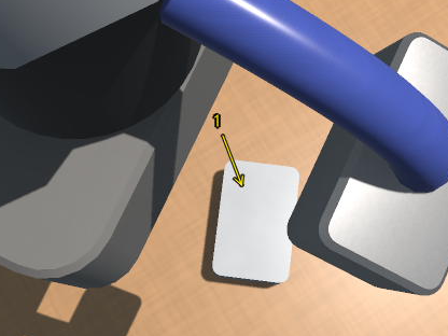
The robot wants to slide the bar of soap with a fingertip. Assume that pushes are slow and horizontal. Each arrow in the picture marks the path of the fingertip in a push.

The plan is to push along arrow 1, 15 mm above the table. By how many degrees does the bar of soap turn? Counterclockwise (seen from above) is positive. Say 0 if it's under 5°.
0
